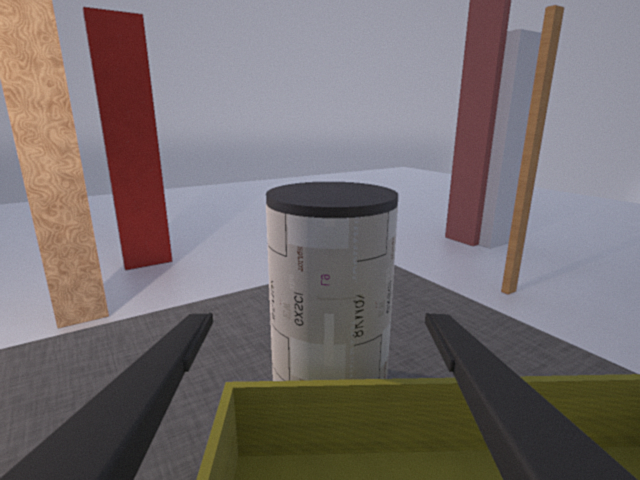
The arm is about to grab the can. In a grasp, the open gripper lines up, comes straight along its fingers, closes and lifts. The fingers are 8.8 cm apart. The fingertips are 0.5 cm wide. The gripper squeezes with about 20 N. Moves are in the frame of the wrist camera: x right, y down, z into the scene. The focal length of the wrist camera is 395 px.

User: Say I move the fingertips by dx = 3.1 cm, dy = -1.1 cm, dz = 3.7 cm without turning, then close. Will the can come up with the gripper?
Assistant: No.

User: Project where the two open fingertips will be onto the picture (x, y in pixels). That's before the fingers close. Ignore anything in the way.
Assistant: [293, 281] and [465, 281]
